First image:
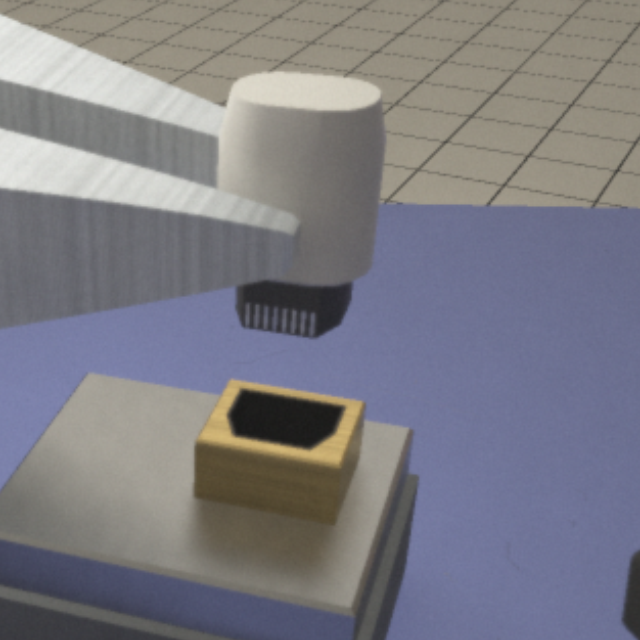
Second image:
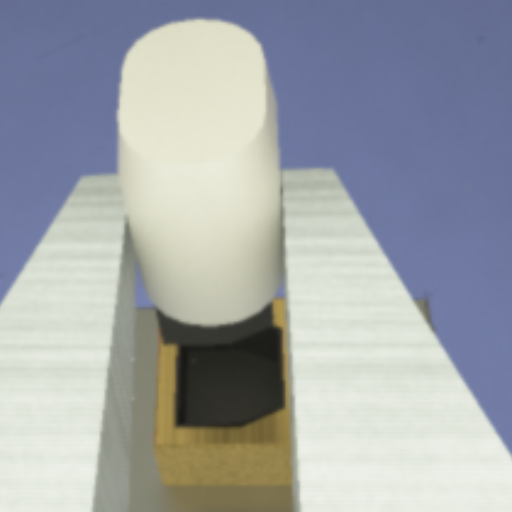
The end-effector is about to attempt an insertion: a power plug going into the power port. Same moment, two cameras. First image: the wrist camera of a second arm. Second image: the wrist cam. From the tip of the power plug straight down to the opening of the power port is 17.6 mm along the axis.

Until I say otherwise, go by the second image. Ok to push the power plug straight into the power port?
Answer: Yes. It's lined up and straight, so slide it straight in.
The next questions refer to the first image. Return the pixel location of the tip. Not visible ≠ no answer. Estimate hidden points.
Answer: (289, 314)
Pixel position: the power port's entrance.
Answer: (282, 419)
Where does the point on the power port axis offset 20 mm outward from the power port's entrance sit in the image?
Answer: (291, 299)
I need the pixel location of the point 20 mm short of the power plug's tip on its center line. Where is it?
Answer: (299, 180)
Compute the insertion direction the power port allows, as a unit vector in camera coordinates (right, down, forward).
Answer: [0.03, 0.82, 0.57]
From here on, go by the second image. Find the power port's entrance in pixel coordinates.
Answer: (229, 368)
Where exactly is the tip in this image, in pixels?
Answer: (218, 288)
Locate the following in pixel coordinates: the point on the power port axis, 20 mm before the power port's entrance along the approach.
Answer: (217, 275)
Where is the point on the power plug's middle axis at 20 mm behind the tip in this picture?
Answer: (203, 174)
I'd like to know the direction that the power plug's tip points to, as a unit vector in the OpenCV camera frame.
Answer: [0.14, 0.66, 0.74]
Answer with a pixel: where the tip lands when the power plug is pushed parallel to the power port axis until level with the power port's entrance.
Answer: (229, 368)
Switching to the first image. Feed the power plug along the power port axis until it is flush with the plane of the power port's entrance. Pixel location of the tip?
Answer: (281, 419)
